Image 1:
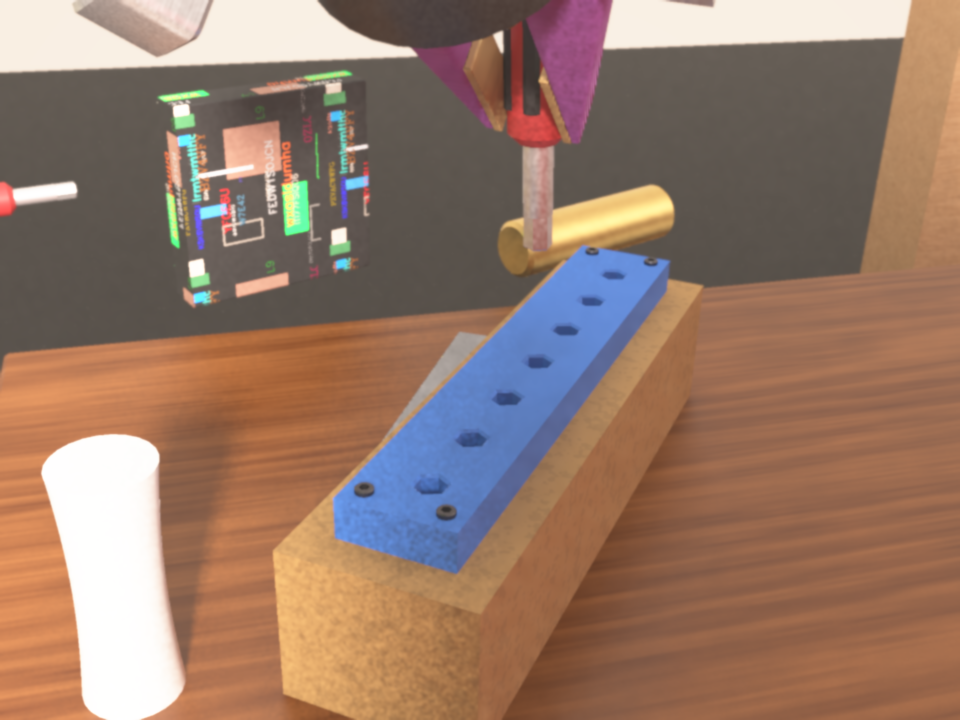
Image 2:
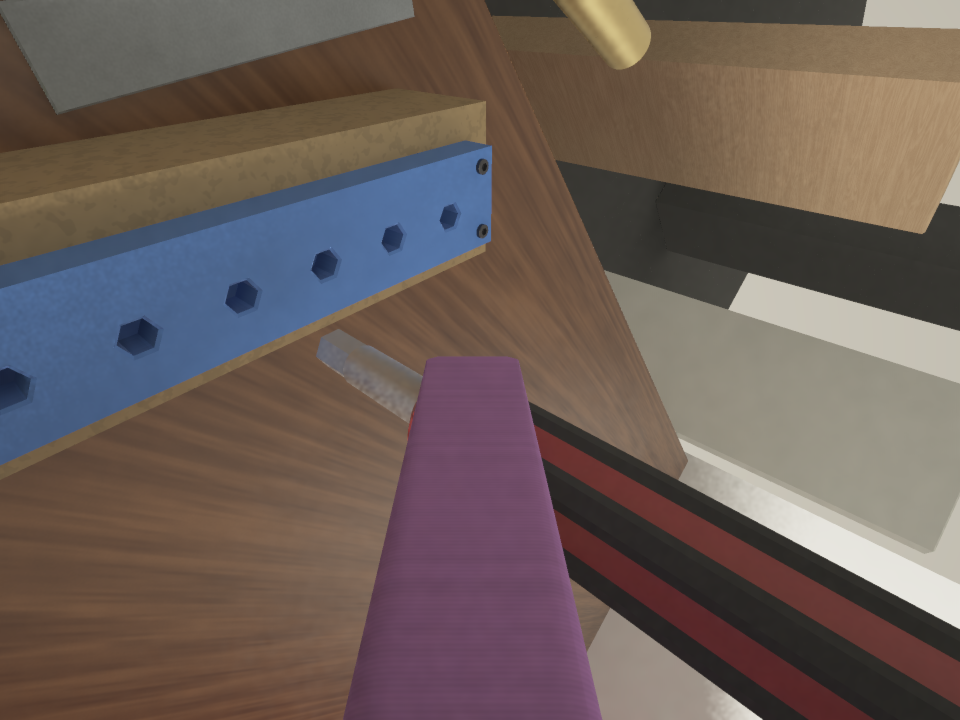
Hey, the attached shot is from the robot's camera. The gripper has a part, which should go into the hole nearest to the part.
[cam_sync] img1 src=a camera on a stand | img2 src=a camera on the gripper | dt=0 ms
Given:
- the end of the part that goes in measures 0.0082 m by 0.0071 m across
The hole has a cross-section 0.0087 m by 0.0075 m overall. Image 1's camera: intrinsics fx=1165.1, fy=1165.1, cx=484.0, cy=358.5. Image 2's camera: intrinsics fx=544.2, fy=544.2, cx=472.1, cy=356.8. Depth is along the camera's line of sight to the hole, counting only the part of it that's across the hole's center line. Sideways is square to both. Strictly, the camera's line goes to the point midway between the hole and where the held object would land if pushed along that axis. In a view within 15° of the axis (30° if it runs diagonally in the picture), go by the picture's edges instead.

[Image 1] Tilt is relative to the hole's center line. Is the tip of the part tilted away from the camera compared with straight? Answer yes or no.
yes
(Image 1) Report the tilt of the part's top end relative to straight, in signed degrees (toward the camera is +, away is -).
+2°
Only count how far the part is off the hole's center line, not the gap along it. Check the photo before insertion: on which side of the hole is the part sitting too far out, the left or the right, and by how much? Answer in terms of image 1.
The left, 2 mm
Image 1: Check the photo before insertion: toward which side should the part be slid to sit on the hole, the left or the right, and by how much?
The right, 2 mm
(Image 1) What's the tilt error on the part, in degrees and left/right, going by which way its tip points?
2° right
